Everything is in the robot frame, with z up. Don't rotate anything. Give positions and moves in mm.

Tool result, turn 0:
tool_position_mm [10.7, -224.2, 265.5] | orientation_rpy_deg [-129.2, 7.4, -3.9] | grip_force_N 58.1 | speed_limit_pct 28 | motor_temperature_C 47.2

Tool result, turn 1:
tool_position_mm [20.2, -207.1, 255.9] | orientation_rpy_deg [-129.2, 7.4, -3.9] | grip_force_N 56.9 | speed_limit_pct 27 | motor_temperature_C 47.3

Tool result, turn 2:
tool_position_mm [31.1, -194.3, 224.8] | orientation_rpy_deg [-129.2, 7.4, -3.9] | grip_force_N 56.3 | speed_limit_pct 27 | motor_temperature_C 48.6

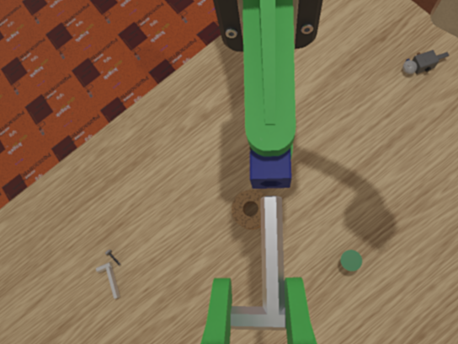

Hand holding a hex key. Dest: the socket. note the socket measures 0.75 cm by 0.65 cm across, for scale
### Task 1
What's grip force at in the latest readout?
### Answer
56.3 N
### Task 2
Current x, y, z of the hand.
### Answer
[31.1, -194.3, 224.8]
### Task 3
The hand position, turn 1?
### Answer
[20.2, -207.1, 255.9]
